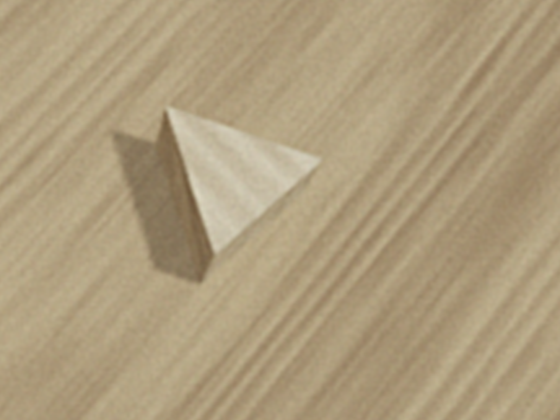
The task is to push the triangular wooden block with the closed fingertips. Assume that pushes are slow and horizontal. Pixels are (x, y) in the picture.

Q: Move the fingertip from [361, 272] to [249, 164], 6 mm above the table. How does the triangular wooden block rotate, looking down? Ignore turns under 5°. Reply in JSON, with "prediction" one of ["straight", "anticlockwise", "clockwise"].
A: {"prediction": "anticlockwise"}
